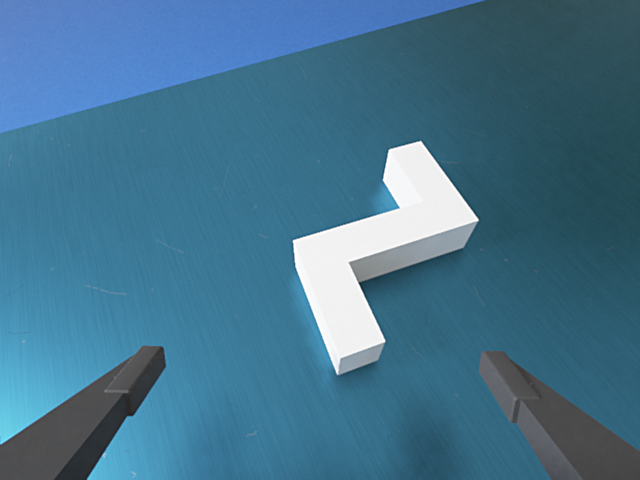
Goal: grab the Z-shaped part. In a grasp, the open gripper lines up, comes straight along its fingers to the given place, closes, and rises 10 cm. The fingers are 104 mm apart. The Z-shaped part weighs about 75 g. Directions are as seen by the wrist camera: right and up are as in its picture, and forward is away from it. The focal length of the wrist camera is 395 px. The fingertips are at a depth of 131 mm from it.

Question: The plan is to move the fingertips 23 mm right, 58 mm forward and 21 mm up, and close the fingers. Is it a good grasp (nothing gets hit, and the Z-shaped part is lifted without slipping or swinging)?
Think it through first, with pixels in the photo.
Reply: Open fingertips: (261, 277) and (478, 280)
Their height above the table: 13 mm
Way in: clear.
The fingers overlap it by 21 mm from their tips.
Width at the pads: 31 mm
Once gripped, the pads press on it head-on.
Weight: about 75 g
Center of mass: (384, 244)
The pads can hold that.
Answer: Yes.
